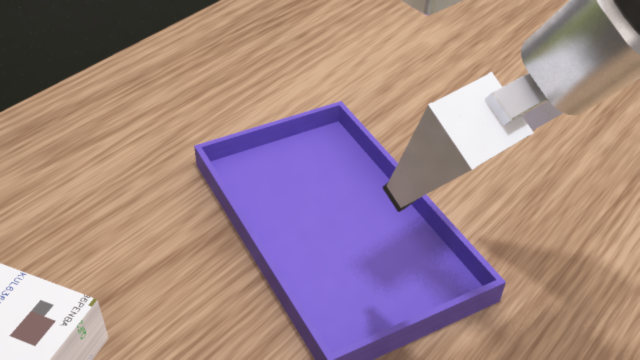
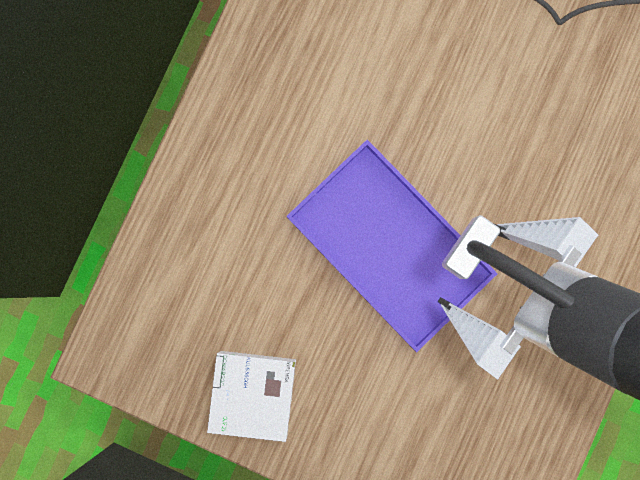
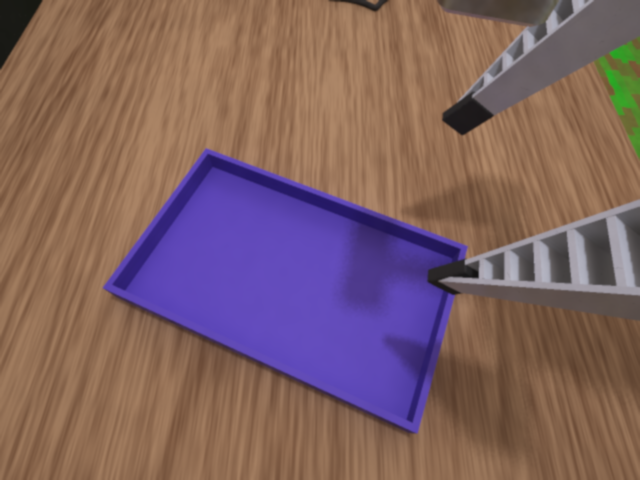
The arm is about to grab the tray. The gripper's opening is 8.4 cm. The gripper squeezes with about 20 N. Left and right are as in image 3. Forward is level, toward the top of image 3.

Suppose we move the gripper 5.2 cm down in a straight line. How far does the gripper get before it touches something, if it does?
All the way
